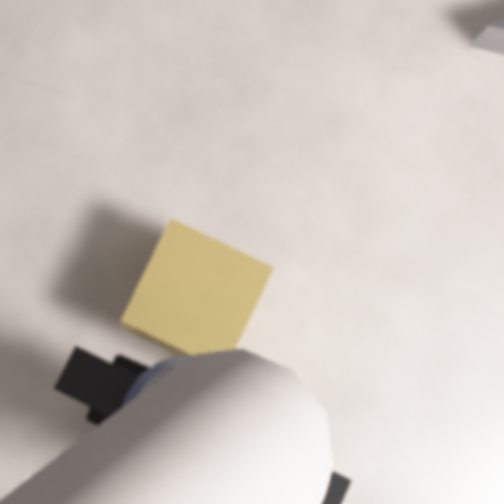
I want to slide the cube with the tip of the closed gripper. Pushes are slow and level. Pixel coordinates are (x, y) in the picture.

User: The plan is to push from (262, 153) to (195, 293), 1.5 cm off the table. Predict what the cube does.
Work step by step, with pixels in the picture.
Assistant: In the picture, it goes mostly down.
The center of mass is at (194, 299).
The push's line passes through the center of mass.
Pushing down, through the center of mass, slides it with almost no turn.
Answer: It slides along with almost no turn.
